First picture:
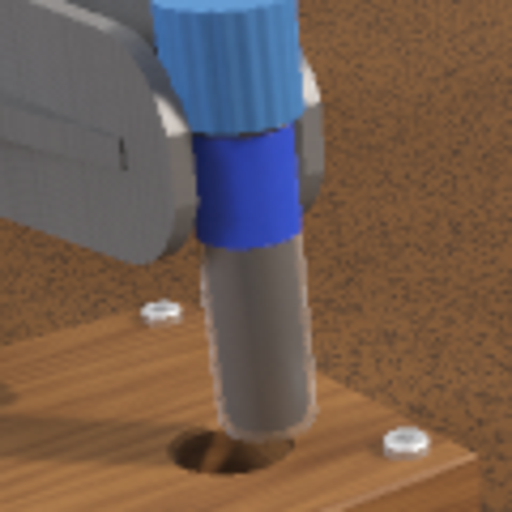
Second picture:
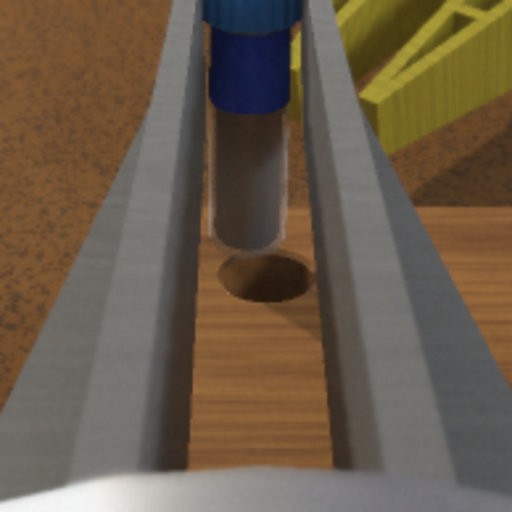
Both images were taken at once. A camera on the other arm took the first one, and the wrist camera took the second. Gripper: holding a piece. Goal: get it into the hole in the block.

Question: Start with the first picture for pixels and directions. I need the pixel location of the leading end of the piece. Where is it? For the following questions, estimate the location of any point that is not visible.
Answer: (268, 422)
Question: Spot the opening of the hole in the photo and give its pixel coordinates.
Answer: (230, 446)
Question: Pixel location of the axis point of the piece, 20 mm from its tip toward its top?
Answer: (249, 239)
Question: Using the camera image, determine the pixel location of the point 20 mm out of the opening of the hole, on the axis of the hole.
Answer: (213, 266)
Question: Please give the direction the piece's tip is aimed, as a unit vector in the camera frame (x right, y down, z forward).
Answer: [0.03, 0.84, 0.55]
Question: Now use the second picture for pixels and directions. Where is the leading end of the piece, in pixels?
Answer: (246, 240)
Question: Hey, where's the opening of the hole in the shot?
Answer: (267, 274)
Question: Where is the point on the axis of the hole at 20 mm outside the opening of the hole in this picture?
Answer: (265, 140)
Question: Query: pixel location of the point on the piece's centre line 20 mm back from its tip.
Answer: (249, 105)
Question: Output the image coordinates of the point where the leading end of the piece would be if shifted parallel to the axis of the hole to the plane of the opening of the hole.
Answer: (247, 260)
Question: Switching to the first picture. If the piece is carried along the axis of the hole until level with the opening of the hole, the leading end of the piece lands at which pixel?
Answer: (270, 449)
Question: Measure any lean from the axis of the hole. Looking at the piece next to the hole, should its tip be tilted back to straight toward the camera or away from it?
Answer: Its tip should be tilted back toward the camera.
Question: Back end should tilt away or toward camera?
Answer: away
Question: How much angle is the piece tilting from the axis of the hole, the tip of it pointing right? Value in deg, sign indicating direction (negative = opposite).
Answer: 1.3
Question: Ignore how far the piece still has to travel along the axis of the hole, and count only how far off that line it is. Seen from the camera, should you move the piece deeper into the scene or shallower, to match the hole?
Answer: Deeper
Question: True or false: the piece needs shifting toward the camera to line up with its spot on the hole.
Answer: False
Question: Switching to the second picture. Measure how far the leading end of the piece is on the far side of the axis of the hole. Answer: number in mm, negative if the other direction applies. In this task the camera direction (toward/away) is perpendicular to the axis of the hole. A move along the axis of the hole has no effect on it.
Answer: 3.5
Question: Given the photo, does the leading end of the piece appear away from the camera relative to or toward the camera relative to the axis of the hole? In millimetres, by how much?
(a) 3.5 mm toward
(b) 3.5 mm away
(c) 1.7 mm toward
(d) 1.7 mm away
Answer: b
